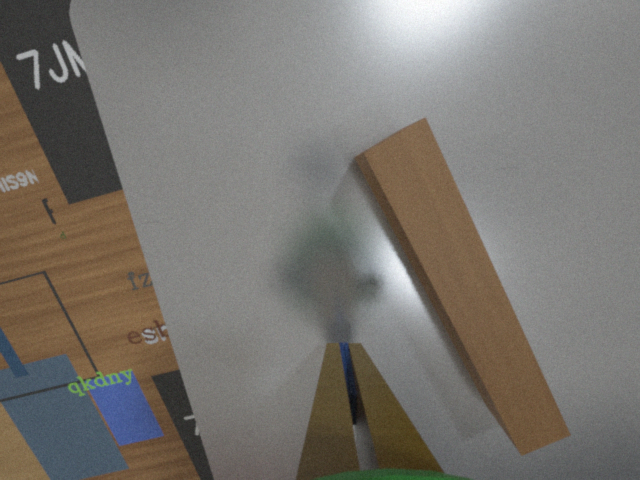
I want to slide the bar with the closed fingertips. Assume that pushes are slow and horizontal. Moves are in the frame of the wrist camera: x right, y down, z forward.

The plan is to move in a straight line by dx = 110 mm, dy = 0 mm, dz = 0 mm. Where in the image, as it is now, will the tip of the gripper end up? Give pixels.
[584, 353]

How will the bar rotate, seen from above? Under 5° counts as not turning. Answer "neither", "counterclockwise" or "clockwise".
counterclockwise
